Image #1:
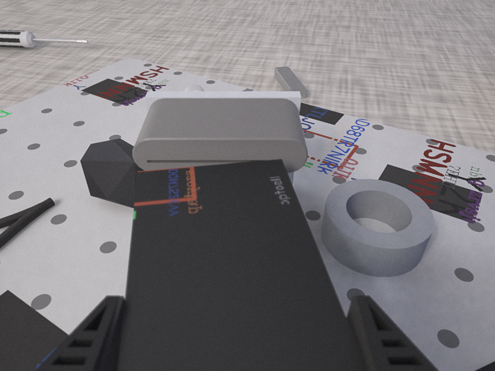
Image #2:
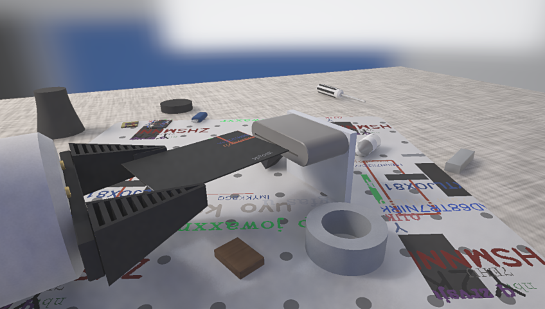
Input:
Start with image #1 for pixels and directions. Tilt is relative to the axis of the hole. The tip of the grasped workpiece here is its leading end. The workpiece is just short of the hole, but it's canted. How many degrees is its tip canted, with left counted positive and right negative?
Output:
+9°
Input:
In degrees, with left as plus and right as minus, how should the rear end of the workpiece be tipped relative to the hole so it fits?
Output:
+9°
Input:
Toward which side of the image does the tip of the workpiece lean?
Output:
Left
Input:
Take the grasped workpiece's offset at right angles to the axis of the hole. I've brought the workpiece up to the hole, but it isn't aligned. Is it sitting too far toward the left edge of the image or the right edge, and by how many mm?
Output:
The left edge, 1.0 mm
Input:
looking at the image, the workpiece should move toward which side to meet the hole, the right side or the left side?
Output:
the right side
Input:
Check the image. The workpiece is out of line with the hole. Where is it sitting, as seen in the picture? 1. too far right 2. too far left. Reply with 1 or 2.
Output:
2
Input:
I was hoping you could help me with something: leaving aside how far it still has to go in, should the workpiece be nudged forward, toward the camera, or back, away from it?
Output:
back
